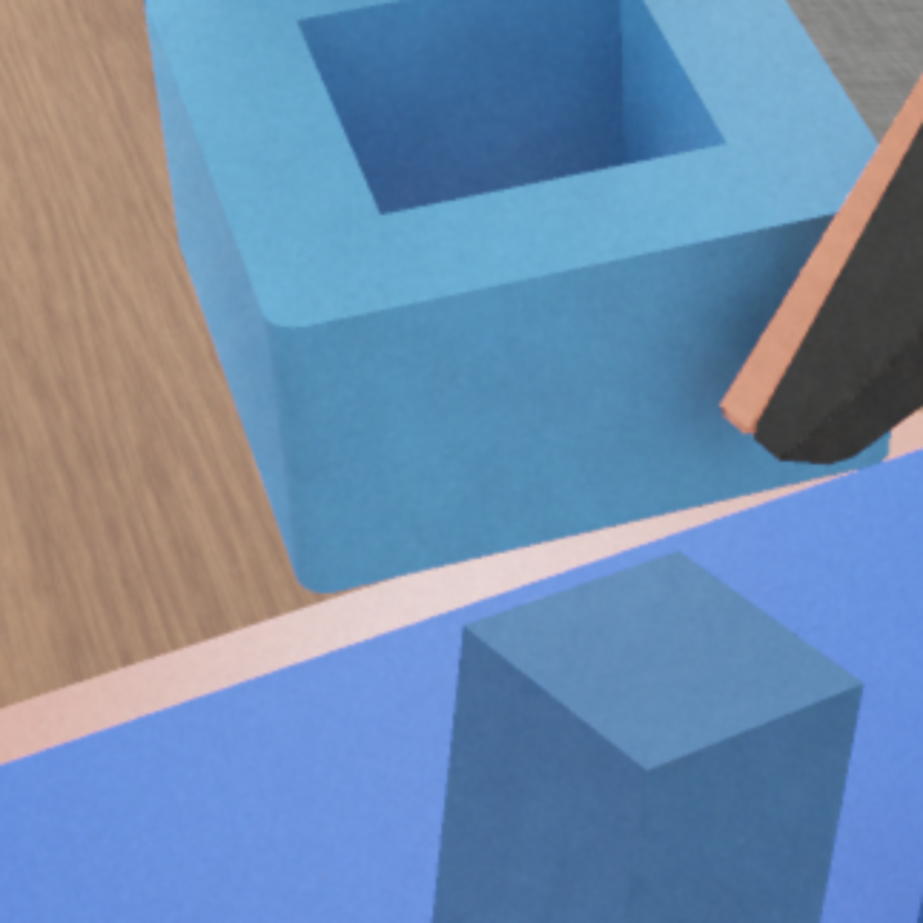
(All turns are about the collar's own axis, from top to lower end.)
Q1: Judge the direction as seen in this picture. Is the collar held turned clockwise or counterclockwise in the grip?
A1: Clockwise
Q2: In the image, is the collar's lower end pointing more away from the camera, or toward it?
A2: Away
